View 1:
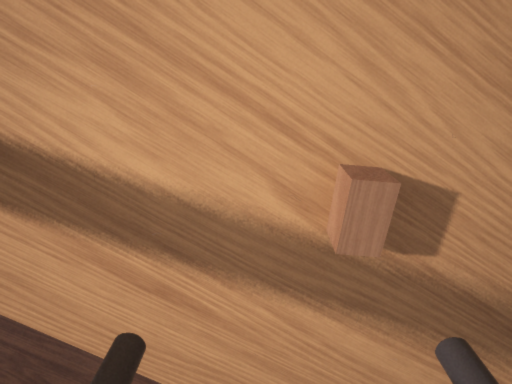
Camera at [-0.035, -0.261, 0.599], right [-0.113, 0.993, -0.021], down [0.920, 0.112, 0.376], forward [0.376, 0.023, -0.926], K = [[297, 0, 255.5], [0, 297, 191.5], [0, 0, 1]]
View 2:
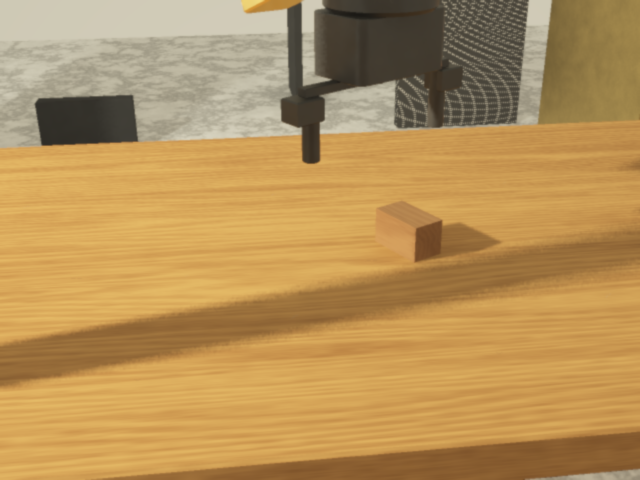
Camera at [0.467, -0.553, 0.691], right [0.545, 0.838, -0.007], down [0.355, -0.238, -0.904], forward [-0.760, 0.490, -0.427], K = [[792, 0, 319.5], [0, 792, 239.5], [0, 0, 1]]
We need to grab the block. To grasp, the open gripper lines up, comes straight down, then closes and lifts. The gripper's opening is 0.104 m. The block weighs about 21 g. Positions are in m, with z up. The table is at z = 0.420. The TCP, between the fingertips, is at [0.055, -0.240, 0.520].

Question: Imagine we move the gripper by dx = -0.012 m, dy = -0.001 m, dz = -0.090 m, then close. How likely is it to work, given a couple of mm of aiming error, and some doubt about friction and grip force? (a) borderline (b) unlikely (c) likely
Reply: b

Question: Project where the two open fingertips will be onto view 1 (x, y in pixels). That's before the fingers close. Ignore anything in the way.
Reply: [196, 208] and [362, 209]

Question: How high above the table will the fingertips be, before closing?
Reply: 0.010 m

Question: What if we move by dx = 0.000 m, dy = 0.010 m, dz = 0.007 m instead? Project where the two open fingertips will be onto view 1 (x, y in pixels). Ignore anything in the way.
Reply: [168, 365] and [476, 370]

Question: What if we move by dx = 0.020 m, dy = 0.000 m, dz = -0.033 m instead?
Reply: [171, 316] and [384, 318]

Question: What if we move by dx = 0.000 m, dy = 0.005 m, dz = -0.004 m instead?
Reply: [163, 335] and [440, 339]

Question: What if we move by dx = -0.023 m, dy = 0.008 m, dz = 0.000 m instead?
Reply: [167, 296] and [481, 300]
